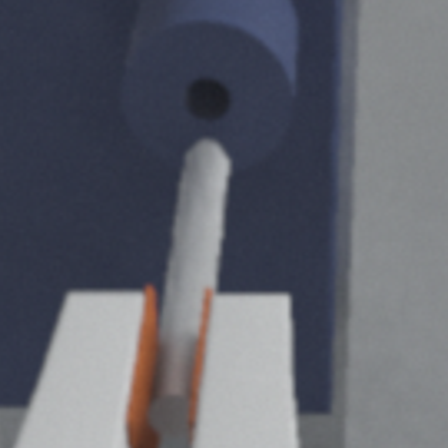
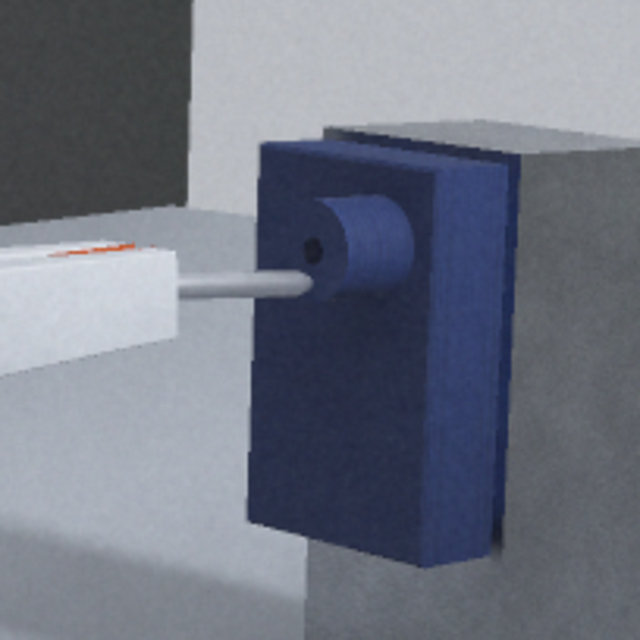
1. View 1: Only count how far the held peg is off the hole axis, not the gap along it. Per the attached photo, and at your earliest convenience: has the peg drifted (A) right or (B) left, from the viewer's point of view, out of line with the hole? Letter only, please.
A

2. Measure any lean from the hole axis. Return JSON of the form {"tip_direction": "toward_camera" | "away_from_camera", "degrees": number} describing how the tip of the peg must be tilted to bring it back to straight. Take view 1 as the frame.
{"tip_direction": "toward_camera", "degrees": 3}

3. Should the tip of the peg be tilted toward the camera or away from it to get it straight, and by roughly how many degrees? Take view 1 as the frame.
Toward the camera, 3°

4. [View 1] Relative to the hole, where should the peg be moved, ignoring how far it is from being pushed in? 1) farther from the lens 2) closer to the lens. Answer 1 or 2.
2

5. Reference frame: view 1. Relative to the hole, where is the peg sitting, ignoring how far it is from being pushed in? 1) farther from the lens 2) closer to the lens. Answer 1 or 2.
1

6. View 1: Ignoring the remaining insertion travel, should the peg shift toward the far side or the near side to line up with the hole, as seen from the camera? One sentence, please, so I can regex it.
It should shift toward the near side.
